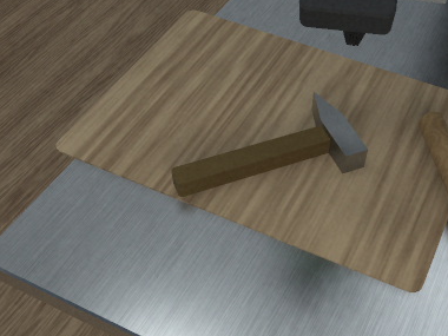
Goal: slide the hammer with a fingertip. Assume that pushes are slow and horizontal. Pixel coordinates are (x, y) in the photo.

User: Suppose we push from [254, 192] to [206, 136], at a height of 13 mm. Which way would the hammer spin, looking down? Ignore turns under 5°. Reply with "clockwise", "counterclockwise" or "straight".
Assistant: clockwise
